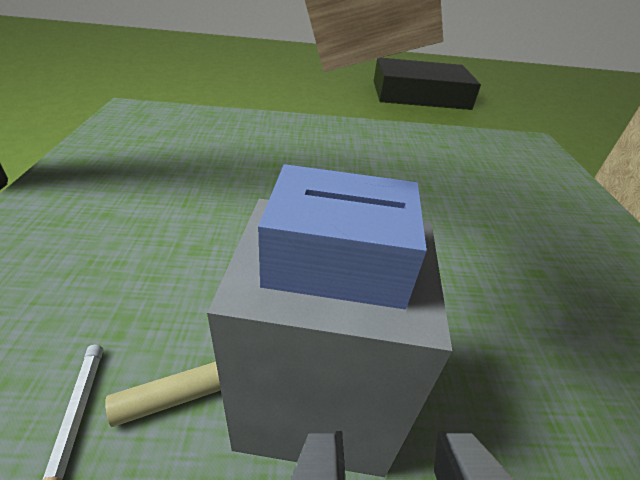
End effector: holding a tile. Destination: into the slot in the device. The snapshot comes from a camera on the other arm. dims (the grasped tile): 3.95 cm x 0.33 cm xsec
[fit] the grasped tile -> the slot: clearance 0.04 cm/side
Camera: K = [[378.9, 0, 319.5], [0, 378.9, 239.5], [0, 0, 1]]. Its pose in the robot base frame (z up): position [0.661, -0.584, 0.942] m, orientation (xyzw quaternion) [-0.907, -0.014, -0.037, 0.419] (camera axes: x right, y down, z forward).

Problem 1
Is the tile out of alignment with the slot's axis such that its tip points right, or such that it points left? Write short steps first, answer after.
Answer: Tip at (381, 56)
10 mm back along its center line: (375, 23)
If it were straight, that would be at (386, 22)
The difference has a component of 10.9 px left
At about 3.17 px/mm, that's 10.9 / 3.17 = 3.4 mm
Its top leans asin(3.4 / 10) = 20° that way, so its tip points right
So: right
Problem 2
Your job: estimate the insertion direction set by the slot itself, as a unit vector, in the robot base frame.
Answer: [0.00, 0.00, -1.00]
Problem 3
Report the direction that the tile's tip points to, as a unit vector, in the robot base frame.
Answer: [0.35, 0.01, -0.94]
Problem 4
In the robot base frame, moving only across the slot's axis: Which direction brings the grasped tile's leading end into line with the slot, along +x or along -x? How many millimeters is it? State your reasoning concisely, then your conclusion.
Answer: Move right ≈ -0.6 mm, along [0.99, -0.17, 0.00]
Move to the far side ≈ -10.7 mm, along [0.17, 0.99, 0.00]
x: -0.6 × 0.99 + -10.7 × 0.17 = -2.4 mm
So: -x, 2.4 mm
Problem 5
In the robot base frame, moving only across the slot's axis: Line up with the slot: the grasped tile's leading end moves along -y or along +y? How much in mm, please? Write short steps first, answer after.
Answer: Move right ≈ -0.6 mm, along [0.99, -0.17, 0.00]
Move to the far side ≈ -10.7 mm, along [0.17, 0.99, 0.00]
y: -0.6 × -0.17 + -10.7 × 0.99 = -10.5 mm
So: -y, 10.5 mm
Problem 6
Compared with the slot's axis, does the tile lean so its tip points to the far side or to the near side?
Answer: far side
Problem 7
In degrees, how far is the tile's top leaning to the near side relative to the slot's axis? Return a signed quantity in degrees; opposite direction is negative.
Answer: 4
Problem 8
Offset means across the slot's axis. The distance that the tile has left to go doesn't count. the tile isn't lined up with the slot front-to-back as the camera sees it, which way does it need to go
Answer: forward, toward the camera
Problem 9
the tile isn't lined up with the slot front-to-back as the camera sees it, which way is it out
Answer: back, away from the camera
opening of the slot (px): (355, 198)
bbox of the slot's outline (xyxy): [304, 189, 406, 208]
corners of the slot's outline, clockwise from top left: (306, 189), (405, 203), (406, 208), (304, 194)
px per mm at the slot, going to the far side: 1.4
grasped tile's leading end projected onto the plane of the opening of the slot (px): (359, 185)
